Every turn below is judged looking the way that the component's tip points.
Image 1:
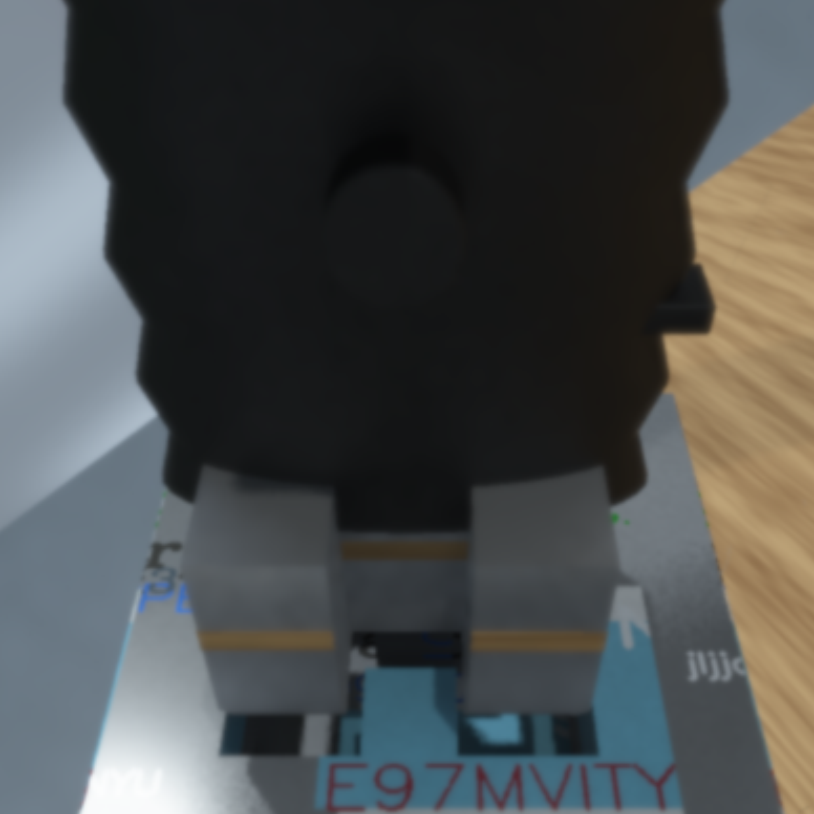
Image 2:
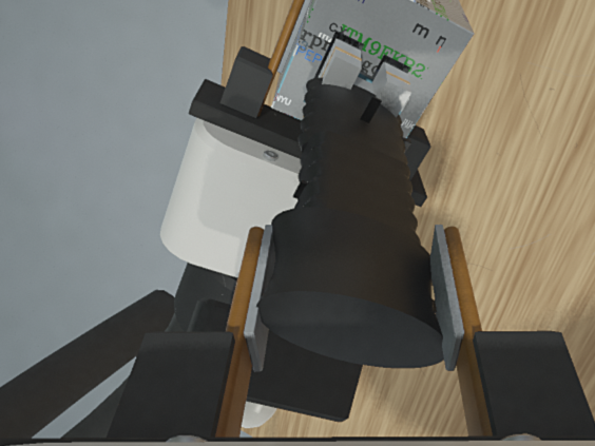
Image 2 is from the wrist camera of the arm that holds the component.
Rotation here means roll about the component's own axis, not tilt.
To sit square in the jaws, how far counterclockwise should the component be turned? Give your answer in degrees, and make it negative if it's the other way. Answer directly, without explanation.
+26
